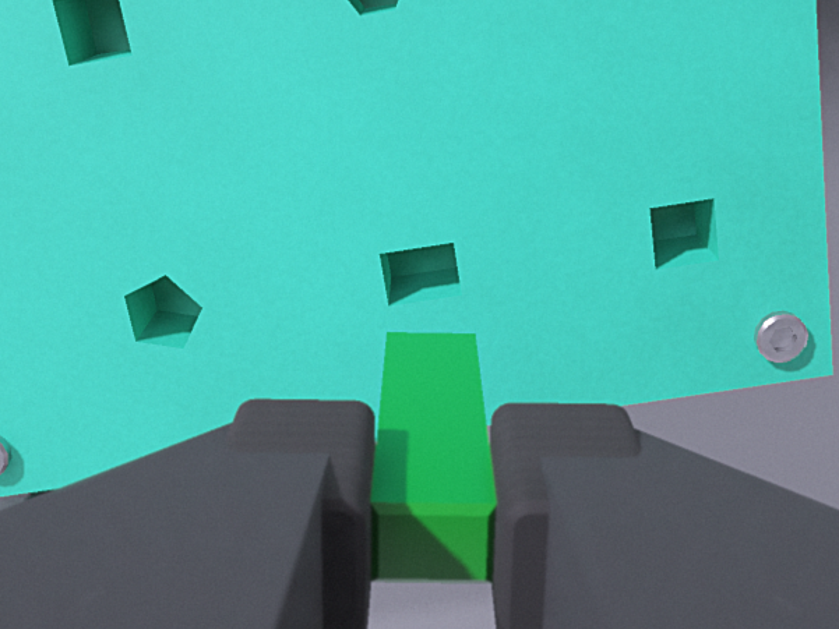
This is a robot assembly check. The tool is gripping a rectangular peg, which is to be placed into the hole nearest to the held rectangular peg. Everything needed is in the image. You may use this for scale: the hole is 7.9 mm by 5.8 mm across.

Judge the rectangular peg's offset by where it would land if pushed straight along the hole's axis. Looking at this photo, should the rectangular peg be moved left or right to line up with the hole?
It should be moved left.
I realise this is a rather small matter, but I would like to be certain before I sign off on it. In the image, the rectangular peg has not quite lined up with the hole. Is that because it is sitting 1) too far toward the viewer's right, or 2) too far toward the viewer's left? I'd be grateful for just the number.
1
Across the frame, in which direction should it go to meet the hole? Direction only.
left
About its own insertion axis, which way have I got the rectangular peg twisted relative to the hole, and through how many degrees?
Clockwise, through 10 degrees.
